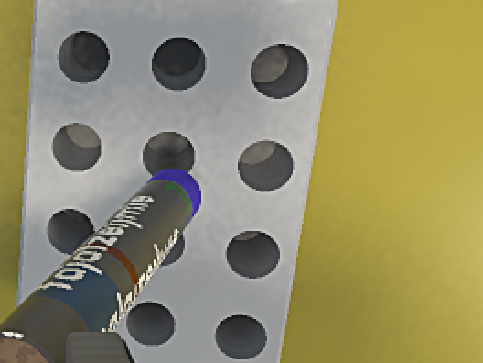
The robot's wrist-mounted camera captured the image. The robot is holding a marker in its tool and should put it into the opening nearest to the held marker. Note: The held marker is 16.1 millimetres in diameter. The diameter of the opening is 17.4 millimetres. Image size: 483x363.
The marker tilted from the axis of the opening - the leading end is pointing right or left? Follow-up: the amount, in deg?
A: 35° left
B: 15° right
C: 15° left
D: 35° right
B
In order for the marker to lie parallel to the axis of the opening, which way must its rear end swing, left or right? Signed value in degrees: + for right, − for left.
15
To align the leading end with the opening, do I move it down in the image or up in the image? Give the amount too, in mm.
up, 2.9 mm
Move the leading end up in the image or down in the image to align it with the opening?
up
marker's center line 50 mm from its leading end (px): [121, 256]
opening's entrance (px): [168, 156]
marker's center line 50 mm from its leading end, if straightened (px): [178, 260]
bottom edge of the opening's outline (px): [167, 181]
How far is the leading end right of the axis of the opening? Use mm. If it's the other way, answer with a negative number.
1.6
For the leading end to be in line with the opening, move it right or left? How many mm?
left, 1.6 mm
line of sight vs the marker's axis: 22°
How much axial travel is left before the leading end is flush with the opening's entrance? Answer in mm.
Hard to tell from nearly end-on: roughly 21 to 45 mm. A look from the side would settle it.
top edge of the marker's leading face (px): [175, 171]
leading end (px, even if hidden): [174, 194]
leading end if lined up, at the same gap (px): [169, 184]
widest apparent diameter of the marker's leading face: 49 px
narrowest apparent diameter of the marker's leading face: 44 px
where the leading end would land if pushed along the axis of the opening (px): [172, 165]
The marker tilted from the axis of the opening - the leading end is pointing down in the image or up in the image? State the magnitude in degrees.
up, 1°
